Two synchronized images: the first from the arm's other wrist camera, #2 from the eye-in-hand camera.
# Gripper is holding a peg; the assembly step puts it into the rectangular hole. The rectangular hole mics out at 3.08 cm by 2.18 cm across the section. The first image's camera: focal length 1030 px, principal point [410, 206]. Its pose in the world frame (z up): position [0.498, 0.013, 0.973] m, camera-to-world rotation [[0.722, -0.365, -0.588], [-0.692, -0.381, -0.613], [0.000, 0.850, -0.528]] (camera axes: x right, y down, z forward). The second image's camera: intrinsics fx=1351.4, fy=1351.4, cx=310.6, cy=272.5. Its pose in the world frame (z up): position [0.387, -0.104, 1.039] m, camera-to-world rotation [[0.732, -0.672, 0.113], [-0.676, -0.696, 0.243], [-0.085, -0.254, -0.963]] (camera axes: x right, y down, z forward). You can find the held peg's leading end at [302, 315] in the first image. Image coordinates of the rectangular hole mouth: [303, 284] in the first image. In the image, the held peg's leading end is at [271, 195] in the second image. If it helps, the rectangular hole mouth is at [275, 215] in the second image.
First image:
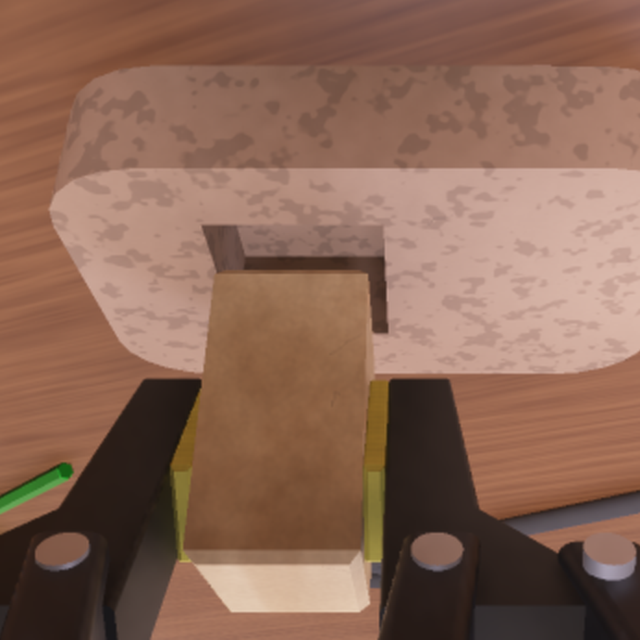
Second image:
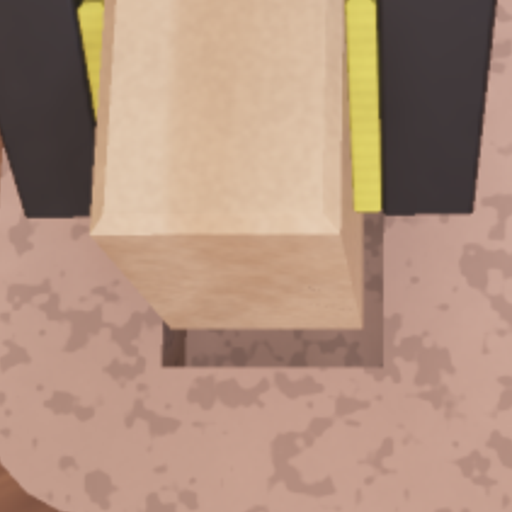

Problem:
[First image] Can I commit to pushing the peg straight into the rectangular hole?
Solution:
Yes. It's lined up and straight, so push it straight in.
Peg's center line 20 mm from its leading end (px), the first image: [292, 468]
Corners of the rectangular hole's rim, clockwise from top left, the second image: [174, 74], [384, 71], [383, 368], [160, 367]
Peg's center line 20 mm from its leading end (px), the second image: [243, 120]
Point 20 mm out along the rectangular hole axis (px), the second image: [249, 147]
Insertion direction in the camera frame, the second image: [0.08, 0.25, 0.96]
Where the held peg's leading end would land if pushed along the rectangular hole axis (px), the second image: [276, 209]
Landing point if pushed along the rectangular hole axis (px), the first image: [304, 282]
